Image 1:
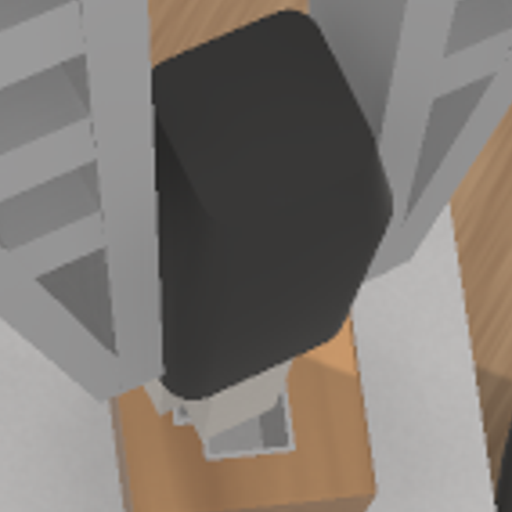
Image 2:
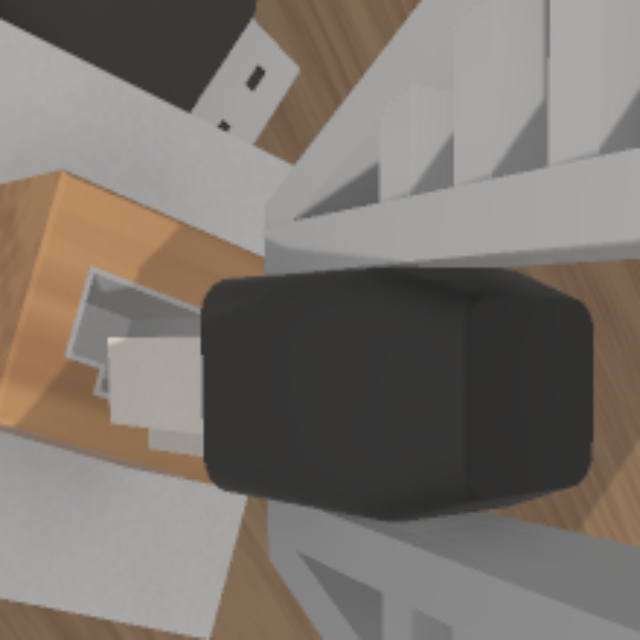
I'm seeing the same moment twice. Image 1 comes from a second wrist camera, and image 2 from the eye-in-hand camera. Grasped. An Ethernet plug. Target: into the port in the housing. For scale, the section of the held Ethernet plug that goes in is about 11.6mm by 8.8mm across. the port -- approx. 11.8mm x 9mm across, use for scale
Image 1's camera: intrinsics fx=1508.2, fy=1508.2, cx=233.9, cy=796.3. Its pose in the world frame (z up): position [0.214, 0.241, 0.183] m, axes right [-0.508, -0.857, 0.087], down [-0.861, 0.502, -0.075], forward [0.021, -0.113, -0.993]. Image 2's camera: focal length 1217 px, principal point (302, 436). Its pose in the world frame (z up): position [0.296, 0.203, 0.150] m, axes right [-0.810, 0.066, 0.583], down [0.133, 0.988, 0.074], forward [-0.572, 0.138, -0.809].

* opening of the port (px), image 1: (240, 382)
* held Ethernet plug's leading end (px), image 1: (205, 361)
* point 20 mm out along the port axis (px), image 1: (265, 286)
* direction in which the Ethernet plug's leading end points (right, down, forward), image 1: [-0.10, 0.07, 0.99]
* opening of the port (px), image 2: (144, 335)
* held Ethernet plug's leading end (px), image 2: (172, 377)
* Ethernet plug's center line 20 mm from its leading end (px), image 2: (325, 385)
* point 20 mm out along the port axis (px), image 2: (278, 337)
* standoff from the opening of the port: 0.006 m
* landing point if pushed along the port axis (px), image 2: (134, 374)
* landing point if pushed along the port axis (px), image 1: (200, 388)

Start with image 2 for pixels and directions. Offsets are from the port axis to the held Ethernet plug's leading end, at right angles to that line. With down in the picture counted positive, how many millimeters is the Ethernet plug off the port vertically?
3 mm

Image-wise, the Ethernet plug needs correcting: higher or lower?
Higher

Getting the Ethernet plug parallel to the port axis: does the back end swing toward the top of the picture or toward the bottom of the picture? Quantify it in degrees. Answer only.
down, 1 deg

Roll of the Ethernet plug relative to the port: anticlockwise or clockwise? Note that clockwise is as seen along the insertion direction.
anticlockwise

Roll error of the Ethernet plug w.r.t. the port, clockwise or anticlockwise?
anticlockwise

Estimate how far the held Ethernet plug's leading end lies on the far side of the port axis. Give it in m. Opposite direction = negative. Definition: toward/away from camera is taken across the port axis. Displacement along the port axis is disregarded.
-0.001

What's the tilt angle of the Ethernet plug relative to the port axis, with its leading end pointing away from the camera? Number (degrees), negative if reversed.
-1

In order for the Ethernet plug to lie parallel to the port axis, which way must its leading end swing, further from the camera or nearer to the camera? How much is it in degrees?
further, 1 deg

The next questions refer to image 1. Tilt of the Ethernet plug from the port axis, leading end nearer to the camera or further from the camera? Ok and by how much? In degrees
0 deg

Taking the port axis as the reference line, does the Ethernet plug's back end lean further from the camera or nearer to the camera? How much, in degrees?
0 deg

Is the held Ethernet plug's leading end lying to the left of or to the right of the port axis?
left

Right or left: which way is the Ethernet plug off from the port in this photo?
It's off to the left.
